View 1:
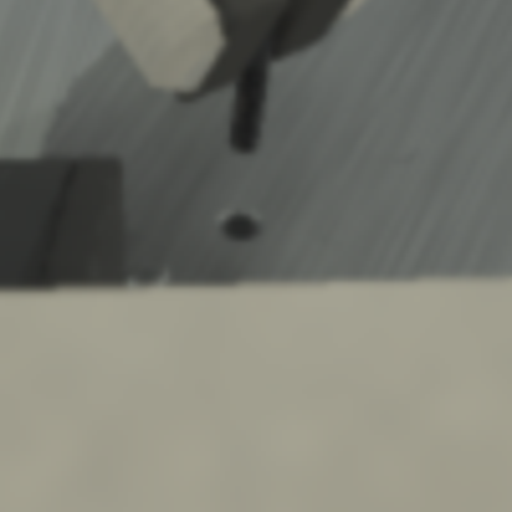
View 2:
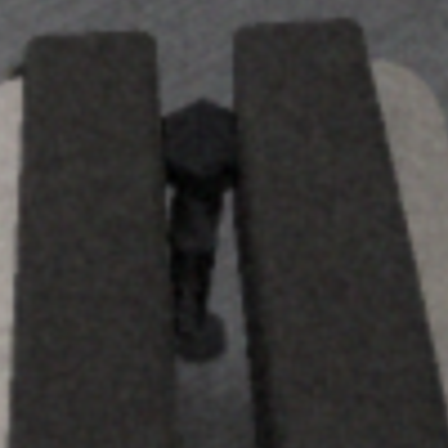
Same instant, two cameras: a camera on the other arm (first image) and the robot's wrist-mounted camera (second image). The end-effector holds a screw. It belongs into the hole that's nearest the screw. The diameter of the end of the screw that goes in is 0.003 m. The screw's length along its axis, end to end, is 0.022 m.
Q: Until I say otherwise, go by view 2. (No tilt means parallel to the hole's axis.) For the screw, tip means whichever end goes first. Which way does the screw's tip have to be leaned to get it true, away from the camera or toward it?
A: Away
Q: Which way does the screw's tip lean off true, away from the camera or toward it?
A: Toward
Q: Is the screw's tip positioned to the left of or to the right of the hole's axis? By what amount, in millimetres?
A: left, 1.0 mm
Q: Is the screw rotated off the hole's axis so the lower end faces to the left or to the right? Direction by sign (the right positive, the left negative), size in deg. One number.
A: -2.9
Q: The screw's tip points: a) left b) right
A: a
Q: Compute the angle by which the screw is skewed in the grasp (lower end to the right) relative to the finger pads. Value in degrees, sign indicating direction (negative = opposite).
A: -3.4
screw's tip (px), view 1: [243, 143]
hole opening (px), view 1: [240, 224]
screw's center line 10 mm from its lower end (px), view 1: [253, 70]
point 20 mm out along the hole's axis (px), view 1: [252, 63]
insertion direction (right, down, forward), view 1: [-0.06, 0.85, 0.52]
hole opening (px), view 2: [198, 334]
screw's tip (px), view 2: [182, 318]
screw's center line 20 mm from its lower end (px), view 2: [202, 159]
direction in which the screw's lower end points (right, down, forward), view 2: [-0.01, 0.67, 0.74]
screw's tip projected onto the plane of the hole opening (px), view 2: [182, 356]
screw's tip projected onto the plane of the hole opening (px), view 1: [238, 211]
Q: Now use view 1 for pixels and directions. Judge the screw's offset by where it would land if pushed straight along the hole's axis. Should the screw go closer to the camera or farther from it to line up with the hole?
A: Closer
